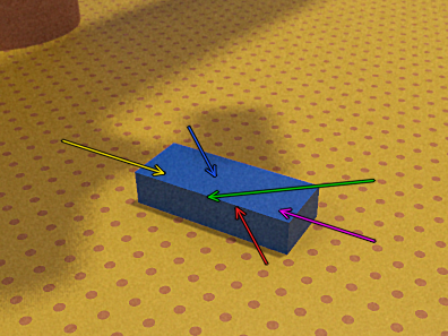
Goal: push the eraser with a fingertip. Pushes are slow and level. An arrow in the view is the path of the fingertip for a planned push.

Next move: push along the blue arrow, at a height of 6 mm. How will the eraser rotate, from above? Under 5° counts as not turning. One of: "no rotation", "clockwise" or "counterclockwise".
counterclockwise
